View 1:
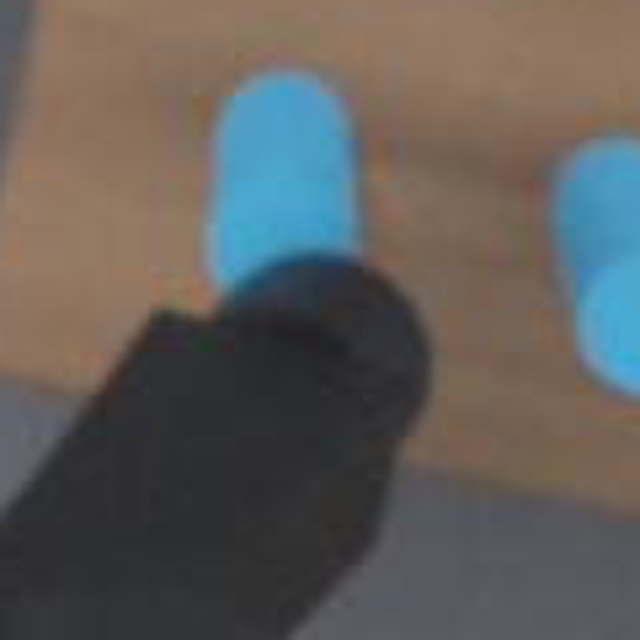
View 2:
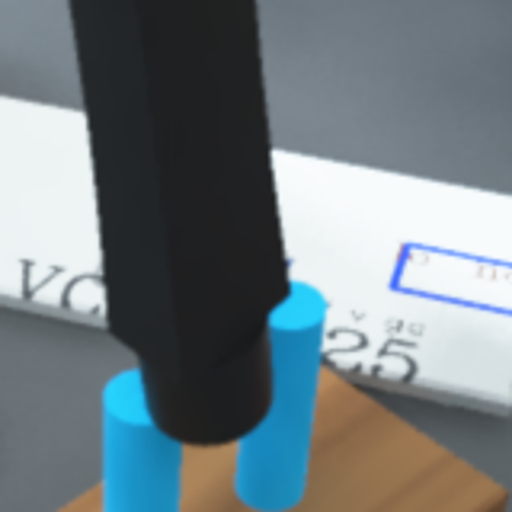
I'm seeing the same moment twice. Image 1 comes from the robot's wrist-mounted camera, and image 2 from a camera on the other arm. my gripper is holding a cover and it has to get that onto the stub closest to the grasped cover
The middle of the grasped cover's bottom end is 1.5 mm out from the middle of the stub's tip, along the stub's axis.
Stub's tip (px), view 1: (281,244)
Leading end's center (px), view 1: (320,360)
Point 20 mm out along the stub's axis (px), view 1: (279,357)
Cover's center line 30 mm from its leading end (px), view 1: (156,559)
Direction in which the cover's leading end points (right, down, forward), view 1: [0.32, -0.32, 0.89]
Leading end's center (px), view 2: (209,395)
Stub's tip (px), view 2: (144,396)
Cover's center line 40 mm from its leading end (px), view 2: (166,31)
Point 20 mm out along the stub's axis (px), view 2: (149,204)
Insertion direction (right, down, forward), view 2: [-0.01, 0.64, 0.77]
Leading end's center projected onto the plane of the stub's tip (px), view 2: (208,408)
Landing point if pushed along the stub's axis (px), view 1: (320,352)

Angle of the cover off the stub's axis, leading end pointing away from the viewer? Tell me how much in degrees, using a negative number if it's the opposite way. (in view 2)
12

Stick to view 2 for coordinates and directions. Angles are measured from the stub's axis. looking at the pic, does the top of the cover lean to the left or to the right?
left

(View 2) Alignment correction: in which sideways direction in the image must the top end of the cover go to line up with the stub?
Right

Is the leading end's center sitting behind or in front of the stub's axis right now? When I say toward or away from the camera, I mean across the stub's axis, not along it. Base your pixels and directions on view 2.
In front

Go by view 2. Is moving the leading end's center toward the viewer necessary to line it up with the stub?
No

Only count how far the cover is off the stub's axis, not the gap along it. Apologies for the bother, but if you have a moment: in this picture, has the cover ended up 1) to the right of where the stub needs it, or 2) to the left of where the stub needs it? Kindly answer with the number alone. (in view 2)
1

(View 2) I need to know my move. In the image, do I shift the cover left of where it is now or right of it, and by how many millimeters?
Left of it, 6 mm

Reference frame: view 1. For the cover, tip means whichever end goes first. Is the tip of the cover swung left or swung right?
It's swung right.

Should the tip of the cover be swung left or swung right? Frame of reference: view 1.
It should be swung left.
